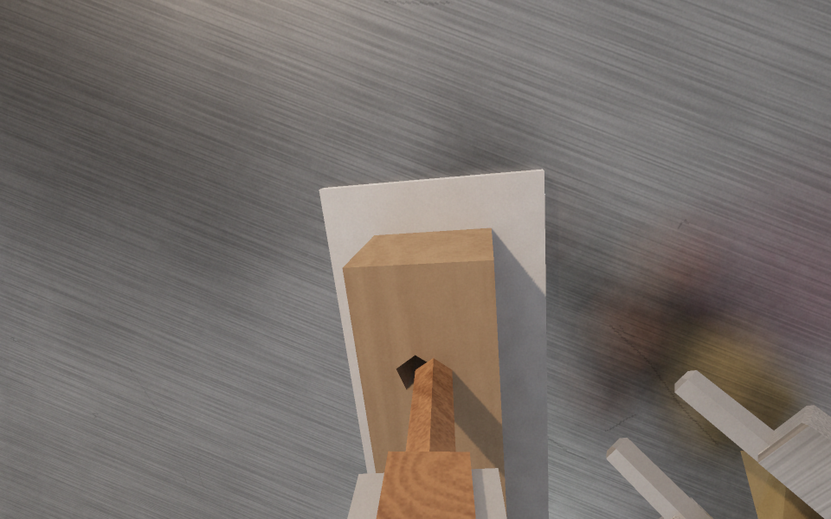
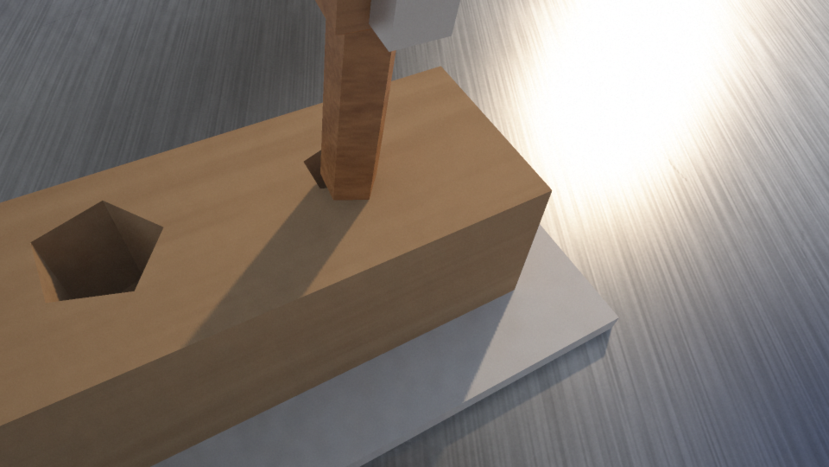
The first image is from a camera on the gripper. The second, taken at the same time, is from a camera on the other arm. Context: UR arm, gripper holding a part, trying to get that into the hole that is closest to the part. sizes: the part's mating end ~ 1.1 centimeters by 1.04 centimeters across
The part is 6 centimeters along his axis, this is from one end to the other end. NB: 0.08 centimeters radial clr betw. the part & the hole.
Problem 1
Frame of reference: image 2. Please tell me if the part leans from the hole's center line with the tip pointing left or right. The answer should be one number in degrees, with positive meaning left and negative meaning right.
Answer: 4

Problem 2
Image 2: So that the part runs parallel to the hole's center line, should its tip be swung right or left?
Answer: Right

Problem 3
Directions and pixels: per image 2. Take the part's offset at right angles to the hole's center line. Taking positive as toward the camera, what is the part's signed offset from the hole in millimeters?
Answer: +5 mm

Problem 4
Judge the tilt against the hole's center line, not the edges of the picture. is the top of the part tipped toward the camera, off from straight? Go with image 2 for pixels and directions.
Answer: yes

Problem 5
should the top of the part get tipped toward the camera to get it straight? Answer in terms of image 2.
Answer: no

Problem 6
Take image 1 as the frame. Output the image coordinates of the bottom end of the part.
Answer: [433, 375]

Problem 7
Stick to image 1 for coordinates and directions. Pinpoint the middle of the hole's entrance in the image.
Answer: [417, 374]

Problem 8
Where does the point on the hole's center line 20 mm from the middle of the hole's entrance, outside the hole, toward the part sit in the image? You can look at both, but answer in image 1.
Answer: [406, 418]

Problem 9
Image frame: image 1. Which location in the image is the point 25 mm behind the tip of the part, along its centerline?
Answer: [431, 429]

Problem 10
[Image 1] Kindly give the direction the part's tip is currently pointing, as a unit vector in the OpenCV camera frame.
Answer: [0.05, -0.26, 0.96]

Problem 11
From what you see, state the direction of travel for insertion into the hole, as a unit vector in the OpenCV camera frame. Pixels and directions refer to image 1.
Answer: [0.14, -0.31, 0.94]

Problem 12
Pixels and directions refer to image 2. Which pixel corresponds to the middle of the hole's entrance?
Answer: [337, 165]

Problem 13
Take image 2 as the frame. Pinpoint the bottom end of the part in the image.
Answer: [349, 180]

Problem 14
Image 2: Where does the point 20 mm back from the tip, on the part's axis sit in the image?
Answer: [357, 105]

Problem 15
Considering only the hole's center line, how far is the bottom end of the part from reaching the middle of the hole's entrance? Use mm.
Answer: 1 mm

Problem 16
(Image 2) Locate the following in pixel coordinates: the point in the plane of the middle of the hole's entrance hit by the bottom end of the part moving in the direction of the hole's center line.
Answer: [349, 183]

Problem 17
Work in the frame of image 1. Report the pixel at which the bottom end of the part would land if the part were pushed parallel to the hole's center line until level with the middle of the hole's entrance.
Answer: [434, 373]
